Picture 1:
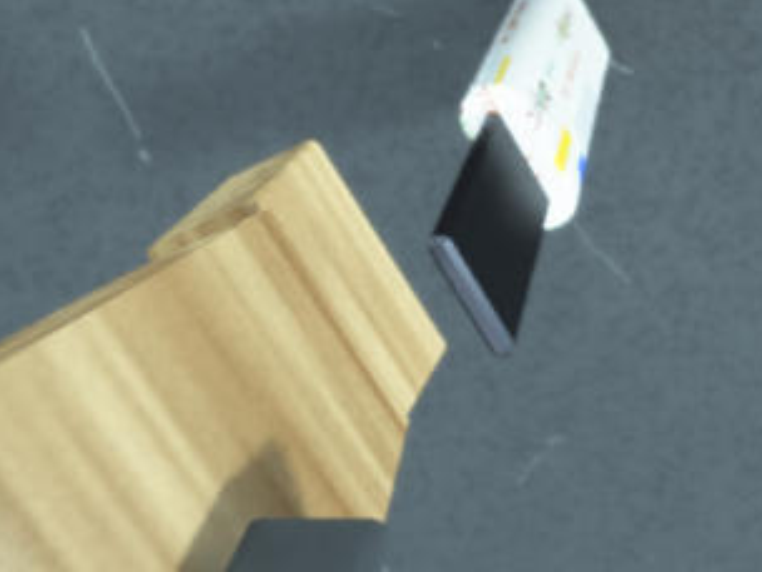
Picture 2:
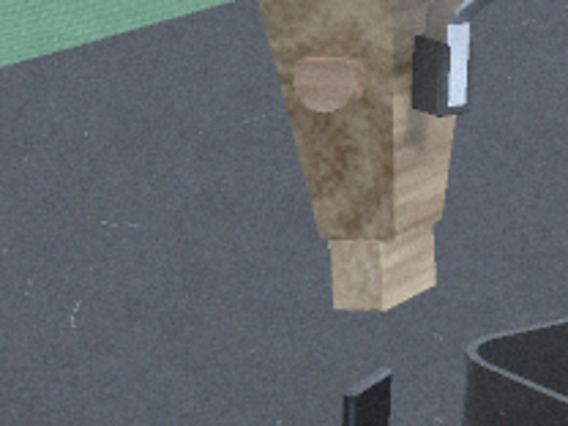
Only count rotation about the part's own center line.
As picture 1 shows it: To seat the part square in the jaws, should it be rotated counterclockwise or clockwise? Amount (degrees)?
Clockwise, 28°

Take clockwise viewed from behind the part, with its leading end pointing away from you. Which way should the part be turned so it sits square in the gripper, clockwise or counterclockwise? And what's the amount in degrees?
Clockwise, 28°

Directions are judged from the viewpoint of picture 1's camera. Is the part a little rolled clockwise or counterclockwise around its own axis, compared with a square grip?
Counterclockwise

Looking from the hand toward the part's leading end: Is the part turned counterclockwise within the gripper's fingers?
Yes
